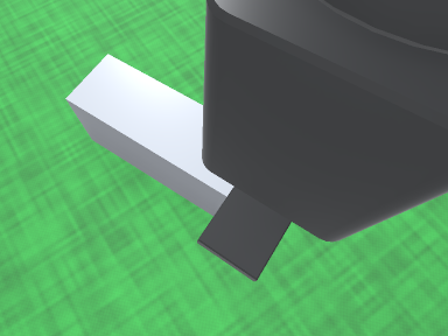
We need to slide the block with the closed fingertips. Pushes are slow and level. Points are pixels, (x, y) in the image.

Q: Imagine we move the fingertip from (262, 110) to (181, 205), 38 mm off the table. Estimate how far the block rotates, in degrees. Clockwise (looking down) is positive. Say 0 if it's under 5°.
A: 50
